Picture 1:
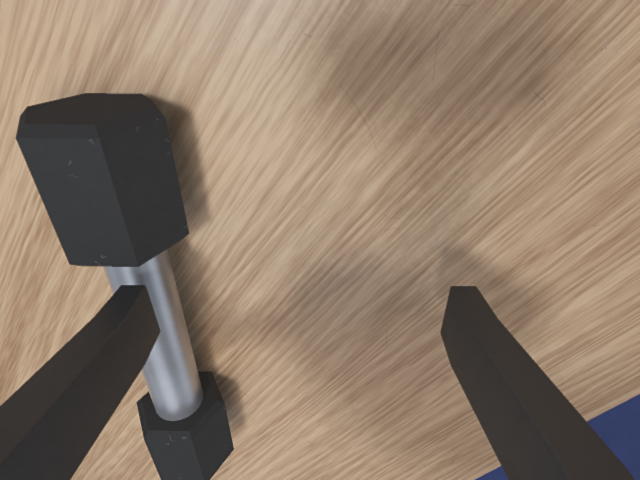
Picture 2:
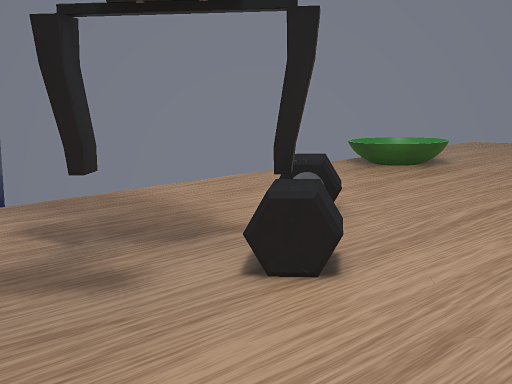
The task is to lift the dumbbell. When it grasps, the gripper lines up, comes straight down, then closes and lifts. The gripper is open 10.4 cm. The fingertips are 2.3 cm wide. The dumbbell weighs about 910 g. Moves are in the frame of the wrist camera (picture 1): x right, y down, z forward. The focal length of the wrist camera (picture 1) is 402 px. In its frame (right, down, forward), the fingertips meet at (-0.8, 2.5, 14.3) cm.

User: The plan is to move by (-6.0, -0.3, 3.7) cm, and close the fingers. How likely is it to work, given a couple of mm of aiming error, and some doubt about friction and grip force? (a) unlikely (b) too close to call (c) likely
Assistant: c

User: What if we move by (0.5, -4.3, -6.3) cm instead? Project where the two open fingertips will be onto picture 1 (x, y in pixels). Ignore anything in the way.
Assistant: (47, 151) and (570, 150)

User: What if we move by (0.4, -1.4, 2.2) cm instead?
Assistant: (184, 267) and (437, 268)

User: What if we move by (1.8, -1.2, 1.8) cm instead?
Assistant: (215, 271) and (475, 272)

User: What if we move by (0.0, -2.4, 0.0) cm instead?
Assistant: (153, 242) and (445, 242)

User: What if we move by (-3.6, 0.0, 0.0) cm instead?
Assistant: (52, 309) and (342, 310)
